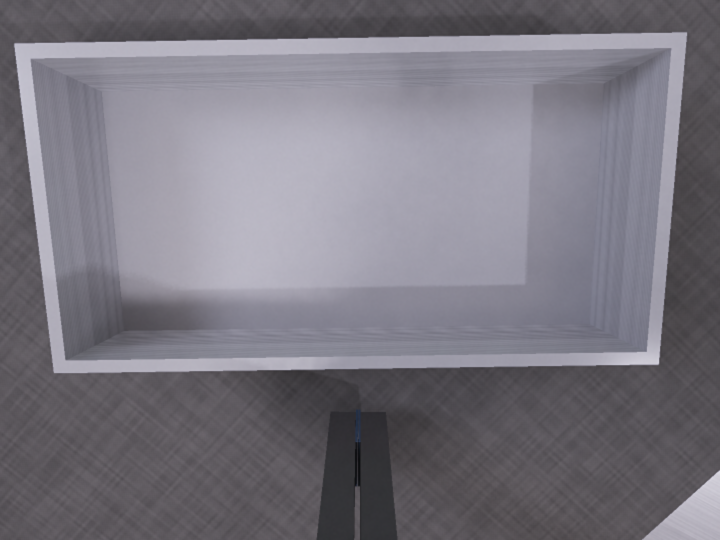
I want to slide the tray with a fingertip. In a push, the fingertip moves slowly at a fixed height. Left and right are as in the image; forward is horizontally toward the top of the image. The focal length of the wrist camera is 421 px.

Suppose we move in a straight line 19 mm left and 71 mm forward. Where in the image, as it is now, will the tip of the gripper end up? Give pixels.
[306, 245]

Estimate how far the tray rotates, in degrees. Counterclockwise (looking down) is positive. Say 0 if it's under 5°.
-12

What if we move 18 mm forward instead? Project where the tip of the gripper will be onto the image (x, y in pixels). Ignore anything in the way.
[358, 386]

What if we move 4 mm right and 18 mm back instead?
[369, 474]

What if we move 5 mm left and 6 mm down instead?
[344, 423]

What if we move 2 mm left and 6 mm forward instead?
[352, 415]
